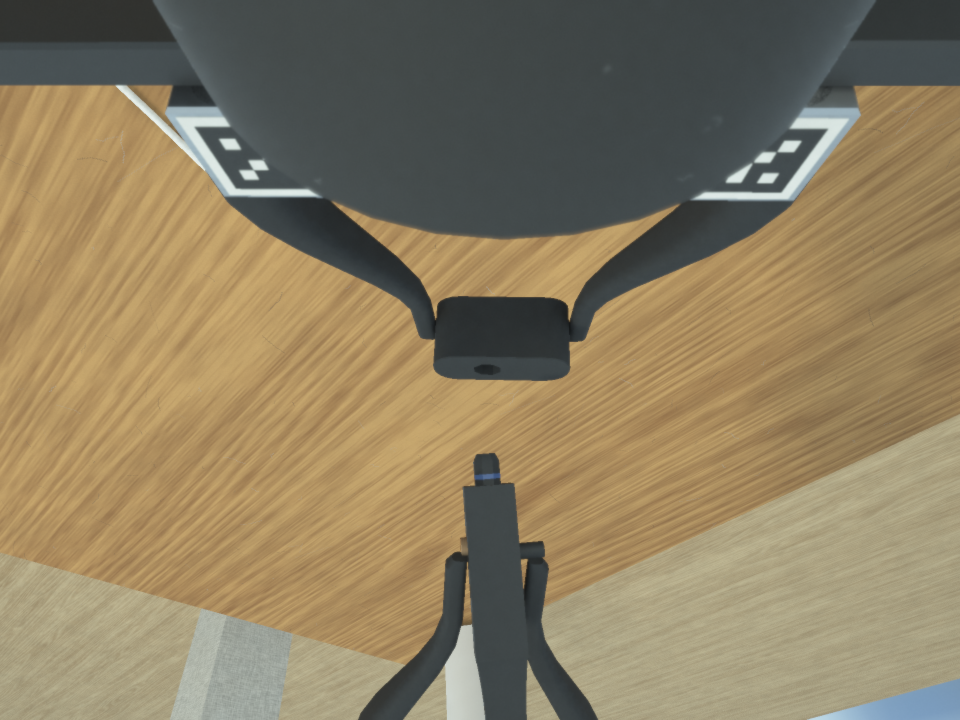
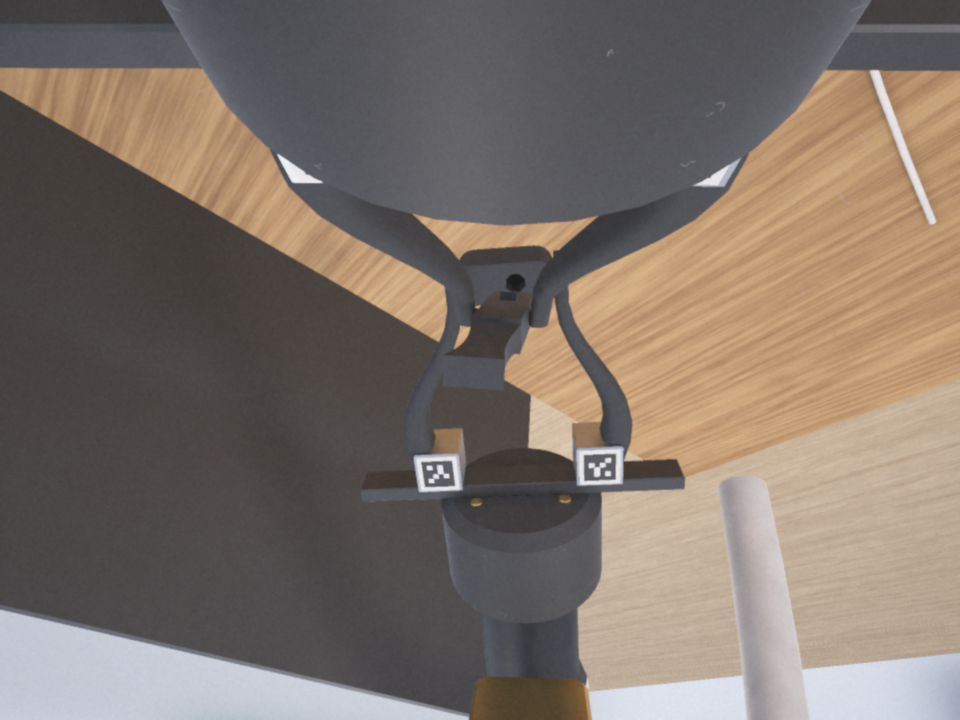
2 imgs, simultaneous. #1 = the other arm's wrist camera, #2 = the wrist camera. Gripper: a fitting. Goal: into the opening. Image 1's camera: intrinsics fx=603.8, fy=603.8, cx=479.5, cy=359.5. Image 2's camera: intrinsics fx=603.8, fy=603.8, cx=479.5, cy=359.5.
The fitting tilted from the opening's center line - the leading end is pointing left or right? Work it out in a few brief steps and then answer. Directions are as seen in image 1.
Leading end at (485, 453)
50 mm back along its center line: (503, 687)
If it were straight, that would be at (478, 702)
The difference has a component of 25.2 px right
At about 4.85 px/mm, that's 25.2 / 4.85 = 5.2 mm
Its rear end leans asin(5.2 / 50) = 6° that way, so its leading end points left
Answer: Left
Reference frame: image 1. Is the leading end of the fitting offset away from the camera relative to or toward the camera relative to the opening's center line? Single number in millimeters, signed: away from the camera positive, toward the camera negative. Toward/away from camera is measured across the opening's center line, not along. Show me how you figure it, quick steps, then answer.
Image 1: leading end at (485, 453), opening at (487, 369)
Image 2: leading end at (515, 301), opening at (515, 283)
Let g be the gap along the axis, d the offset away from image 1's camera, and s the offset to the right in image 1
s ≈ 0.1 mm
In image 1 it looks 19.2 mm out along the axis: 0.92 g + 0.38 d = 19.2
In image 2 it looks 5.3 mm out along the axis: 0.37 g - 0.93 d + 0.01 s = 5.3
Solving: g = 19.9 mm, d = 2.2 mm
Answer: 2.2
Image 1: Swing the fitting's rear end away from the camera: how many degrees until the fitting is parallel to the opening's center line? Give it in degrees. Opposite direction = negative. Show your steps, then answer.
If it were straight, the fitting would be seen about 75° from end-on
It's seen about 89° from end-on
Its rear end leans 89 - 75 = 14° away from the camera, so its leading end points toward the camera
Answer: -14
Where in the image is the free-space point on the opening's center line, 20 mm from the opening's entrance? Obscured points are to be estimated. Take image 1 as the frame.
(485, 451)
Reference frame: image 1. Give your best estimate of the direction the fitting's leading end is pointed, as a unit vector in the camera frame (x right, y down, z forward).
[-0.08, -0.98, 0.17]
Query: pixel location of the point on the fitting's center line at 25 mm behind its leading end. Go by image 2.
(505, 319)
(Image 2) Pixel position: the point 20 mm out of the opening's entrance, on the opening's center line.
(516, 308)
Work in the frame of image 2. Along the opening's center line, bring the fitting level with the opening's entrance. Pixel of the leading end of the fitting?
(514, 276)
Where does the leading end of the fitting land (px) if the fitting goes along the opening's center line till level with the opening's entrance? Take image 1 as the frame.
(487, 373)
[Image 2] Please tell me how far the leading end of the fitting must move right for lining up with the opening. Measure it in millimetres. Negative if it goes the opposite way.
0.1
